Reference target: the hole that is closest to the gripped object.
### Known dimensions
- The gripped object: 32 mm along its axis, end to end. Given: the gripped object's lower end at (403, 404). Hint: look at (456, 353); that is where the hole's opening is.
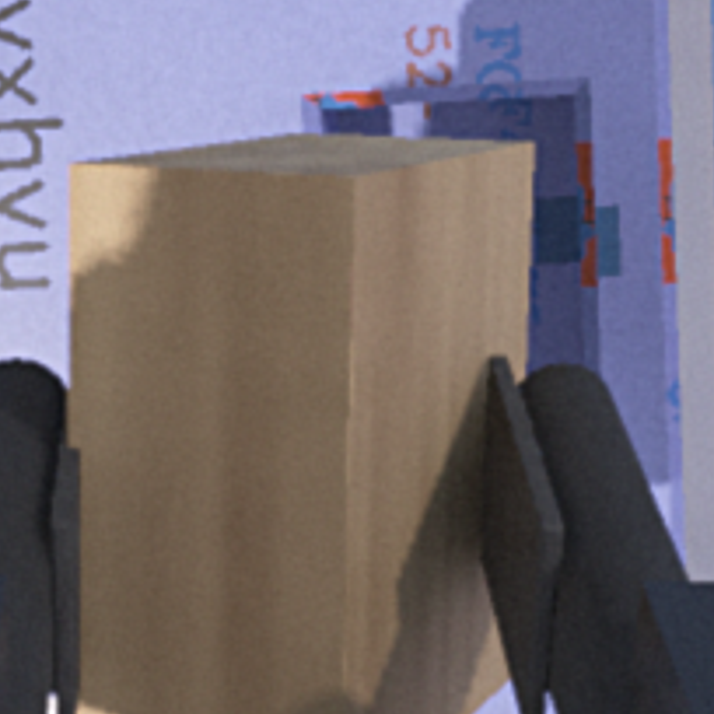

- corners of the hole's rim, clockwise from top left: (317, 109), (573, 95), (593, 594), (345, 596)
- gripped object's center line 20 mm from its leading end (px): (290, 458)
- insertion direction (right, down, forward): [0.20, -0.17, 0.97]
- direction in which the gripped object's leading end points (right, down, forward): [0.42, -0.15, 0.89]
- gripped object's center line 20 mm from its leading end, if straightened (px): (364, 464)

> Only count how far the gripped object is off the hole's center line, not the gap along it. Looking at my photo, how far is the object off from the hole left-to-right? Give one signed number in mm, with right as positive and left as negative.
-1.5 mm

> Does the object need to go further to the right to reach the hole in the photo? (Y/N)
Y

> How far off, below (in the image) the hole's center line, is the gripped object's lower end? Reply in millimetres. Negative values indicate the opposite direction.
0.1

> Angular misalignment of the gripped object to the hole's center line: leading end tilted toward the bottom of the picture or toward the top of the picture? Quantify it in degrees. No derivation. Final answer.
0 degrees

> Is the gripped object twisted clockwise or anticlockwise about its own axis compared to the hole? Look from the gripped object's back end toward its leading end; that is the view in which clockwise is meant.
clockwise
